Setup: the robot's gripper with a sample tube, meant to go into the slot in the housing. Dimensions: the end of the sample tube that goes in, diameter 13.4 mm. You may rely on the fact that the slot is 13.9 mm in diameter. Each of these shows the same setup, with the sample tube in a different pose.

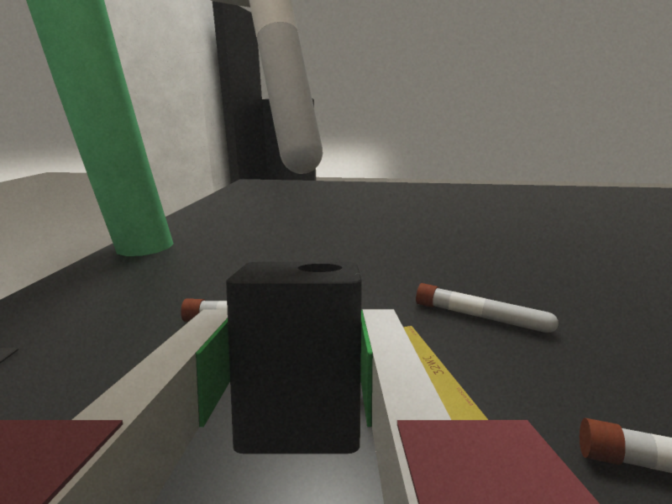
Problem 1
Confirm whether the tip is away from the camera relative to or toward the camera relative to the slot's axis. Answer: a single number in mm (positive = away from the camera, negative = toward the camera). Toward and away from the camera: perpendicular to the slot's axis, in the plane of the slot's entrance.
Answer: 4.2
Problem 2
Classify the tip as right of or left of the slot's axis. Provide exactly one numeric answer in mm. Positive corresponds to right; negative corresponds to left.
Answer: -4.2
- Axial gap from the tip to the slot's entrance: 29.3 mm

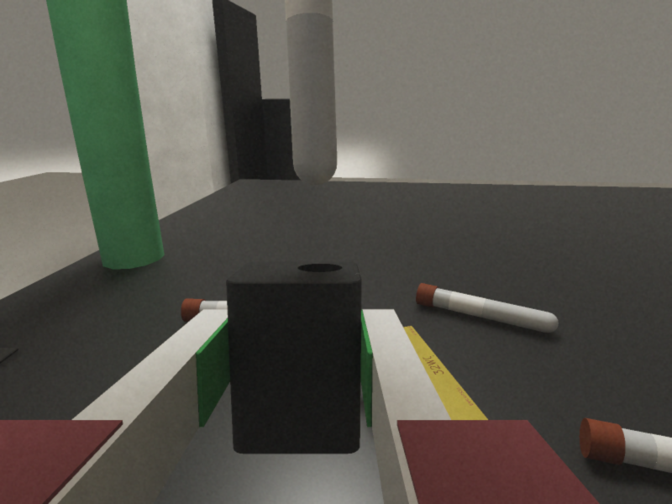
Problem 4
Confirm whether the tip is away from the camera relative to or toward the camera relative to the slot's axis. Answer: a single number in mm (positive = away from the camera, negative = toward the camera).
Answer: 1.3
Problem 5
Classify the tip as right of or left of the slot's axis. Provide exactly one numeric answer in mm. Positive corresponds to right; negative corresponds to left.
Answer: -1.0
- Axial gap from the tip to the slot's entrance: 25.4 mm

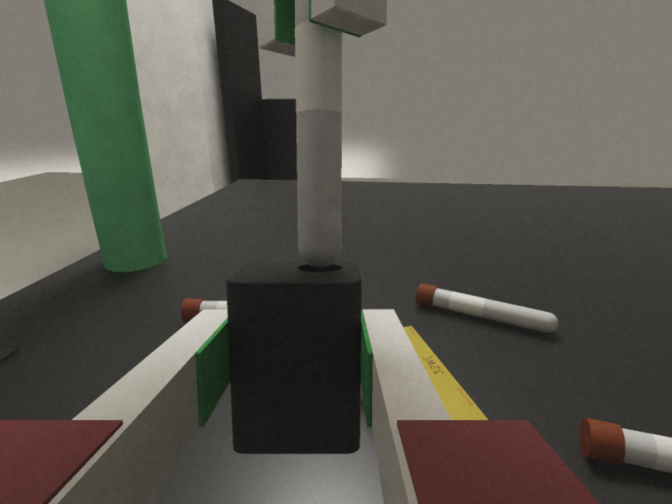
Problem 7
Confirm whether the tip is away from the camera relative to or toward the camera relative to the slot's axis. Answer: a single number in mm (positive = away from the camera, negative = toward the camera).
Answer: 0.0
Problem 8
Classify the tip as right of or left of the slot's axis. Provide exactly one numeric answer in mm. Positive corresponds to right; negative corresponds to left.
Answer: 0.0
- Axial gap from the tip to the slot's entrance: 0.2 mm
